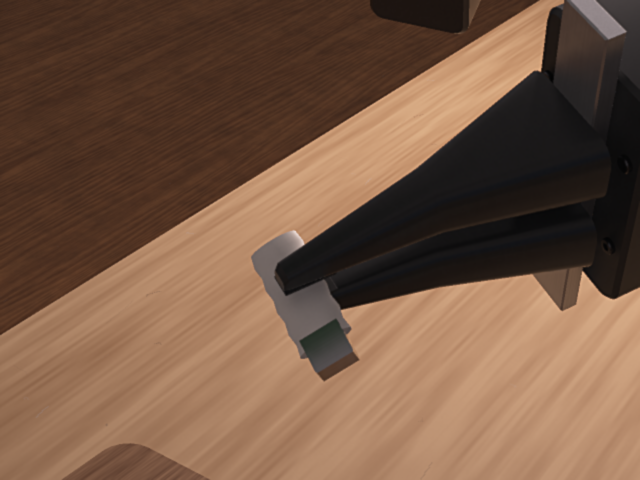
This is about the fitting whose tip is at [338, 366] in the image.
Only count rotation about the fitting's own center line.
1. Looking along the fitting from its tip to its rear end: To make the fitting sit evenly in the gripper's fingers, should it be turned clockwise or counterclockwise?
clockwise
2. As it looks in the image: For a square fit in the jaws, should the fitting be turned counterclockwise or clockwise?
clockwise
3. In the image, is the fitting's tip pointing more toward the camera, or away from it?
toward
